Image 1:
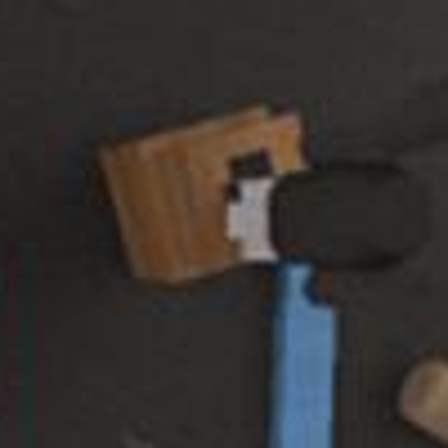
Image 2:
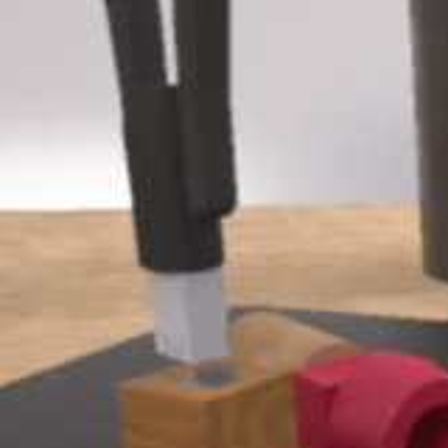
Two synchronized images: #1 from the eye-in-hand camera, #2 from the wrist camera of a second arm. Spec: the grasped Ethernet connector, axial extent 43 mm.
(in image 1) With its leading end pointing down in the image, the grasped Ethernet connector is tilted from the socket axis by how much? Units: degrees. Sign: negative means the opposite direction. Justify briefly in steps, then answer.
Leading end at (261, 219)
30 mm back along its center line: (352, 216)
If it were straight, that would be at (348, 217)
The difference has a component of 0.8 px up in the image
At about 7.6 px/mm, that's 0.8 / 7.6 = 0.1 mm
Its back end leans asin(0.1 / 30) = 0° that way
Answer: 0
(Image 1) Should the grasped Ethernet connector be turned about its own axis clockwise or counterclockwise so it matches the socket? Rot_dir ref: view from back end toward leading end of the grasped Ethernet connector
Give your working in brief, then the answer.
Across its leading end, its midline runs from (260, 181) to (262, 257)
Matched to the socket, that would run from (251, 183) to (271, 256)
So it's rolled about 14° clockwise
Answer: counterclockwise
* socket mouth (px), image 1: (257, 190)
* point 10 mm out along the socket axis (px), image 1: (282, 188)
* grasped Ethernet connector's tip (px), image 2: (193, 355)
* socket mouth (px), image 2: (205, 378)
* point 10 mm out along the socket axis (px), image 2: (199, 318)
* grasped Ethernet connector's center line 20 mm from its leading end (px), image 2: (178, 234)
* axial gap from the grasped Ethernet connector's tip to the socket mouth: 3.0 mm
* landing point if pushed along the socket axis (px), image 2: (194, 372)
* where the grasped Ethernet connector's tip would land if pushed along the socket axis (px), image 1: (254, 220)
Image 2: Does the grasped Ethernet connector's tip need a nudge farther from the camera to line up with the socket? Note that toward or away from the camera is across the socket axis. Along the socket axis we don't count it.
no
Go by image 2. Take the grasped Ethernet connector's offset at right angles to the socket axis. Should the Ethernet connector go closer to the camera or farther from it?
Closer
